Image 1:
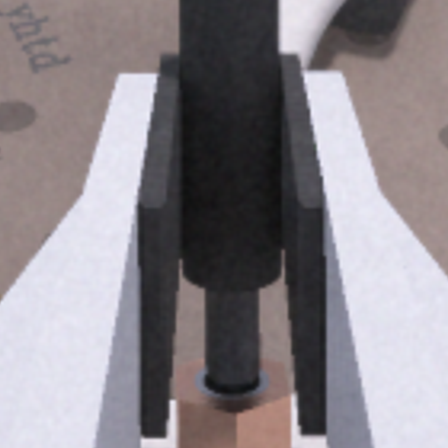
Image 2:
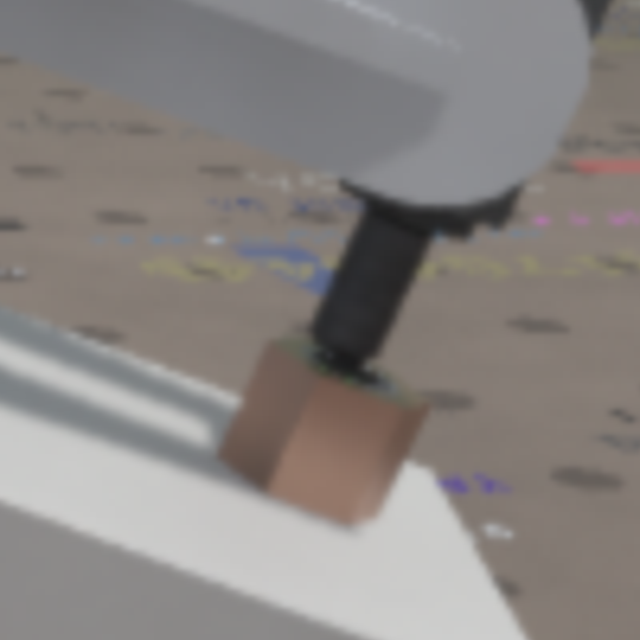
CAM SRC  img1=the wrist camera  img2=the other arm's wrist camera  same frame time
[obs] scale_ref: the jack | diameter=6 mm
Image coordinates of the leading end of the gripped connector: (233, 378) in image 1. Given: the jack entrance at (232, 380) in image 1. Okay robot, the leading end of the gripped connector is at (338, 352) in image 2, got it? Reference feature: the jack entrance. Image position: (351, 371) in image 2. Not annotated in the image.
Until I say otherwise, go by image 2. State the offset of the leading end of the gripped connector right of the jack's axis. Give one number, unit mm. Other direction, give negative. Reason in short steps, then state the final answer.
Tip at (338, 352), jack at (351, 371)
Gap along the axis ≈ 0.9 mm
Pushed straight in, it lands at (333, 364)
Its miss has a component of 18.8 px left
Scale that way ≈ 14.02 px/mm
Offset = 18.8 / 14.02 = 1.3 mm
Final answer: -1.3
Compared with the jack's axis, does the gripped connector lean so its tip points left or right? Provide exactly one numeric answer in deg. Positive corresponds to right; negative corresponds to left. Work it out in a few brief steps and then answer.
Tip at (338, 352)
10 mm back along its center line: (397, 224)
If it were straight, that would be at (397, 224)
The difference has a component of 0.1 px left
At about 14.26 px/mm, that's 0.1 / 14.26 = 0.0 mm
Its rear end leans asin(0.0 / 10) = 0° that way
Final answer: 0
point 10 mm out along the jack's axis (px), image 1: (231, 282)
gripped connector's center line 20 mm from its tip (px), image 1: (231, 180)
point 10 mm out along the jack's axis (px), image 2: (410, 243)
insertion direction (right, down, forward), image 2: [-0.36, 0.87, 0.35]
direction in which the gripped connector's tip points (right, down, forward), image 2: [-0.36, 0.87, 0.35]
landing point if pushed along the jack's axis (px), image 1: (233, 387)
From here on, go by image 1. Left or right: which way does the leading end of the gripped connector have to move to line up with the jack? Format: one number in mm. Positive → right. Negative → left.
-0.1
